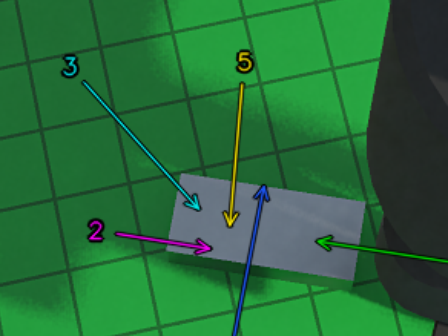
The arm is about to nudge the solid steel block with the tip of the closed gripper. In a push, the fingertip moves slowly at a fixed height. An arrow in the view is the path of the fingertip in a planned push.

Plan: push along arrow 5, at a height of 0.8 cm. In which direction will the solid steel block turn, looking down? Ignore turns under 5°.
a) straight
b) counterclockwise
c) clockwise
b
